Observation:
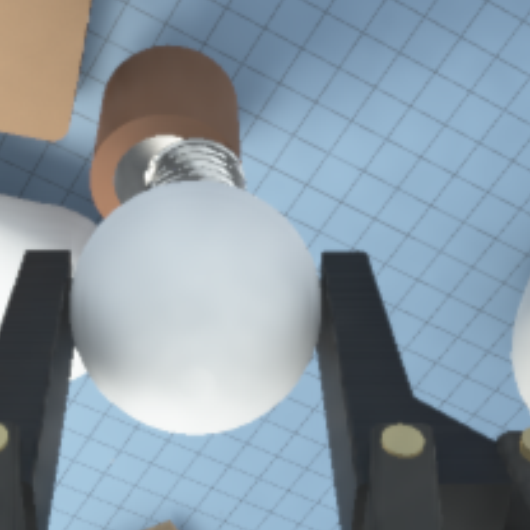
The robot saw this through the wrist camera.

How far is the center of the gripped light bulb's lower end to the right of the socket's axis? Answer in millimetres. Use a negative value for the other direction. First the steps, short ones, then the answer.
Leading end at x=196, y=180, socket at x=166, y=182
Gap along the axis ≈ 0.4 mm
Pushed straight in, it lands at x=196, y=179
Its miss has a component of 29.7 px to the right
Scale that way ≈ 5.95 px/mm
Offset = 29.7 / 5.95 = 5.0 mm
Answer: 5.0

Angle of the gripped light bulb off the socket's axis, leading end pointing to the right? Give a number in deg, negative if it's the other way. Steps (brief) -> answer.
Leading end at x=196, y=180
50 mm back along its center line: x=195, y=358
If it were straight, that would be at x=195, y=369
The difference has a component of 0.2 px to the right
At about 7.67 px/mm, that's 0.2 / 7.67 = 0.0 mm
Its rear end leans asin(0.0 / 50) = 0° that way
Answer: 0

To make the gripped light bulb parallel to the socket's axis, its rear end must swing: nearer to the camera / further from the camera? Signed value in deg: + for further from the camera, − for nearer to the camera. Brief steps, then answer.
Leading end at x=196, y=180
50 mm back along its center line: x=195, y=358
If it were straight, that would be at x=195, y=369
The difference has a component of 10.8 px nearer to the camera
At about 6.03 px/mm, that's 10.8 / 6.03 = 1.8 mm
Its rear end leans asin(1.8 / 50) = 2° that way, so its leading end points further from the camera
Answer: 2

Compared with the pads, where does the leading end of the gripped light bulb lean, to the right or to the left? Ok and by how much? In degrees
0°

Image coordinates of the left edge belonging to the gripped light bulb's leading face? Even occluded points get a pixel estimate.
x=150, y=179

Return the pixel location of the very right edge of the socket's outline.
x=218, y=184

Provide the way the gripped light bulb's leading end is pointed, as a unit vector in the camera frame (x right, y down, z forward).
[0.00, -0.50, 0.87]

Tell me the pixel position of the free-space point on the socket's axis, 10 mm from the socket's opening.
x=164, y=213
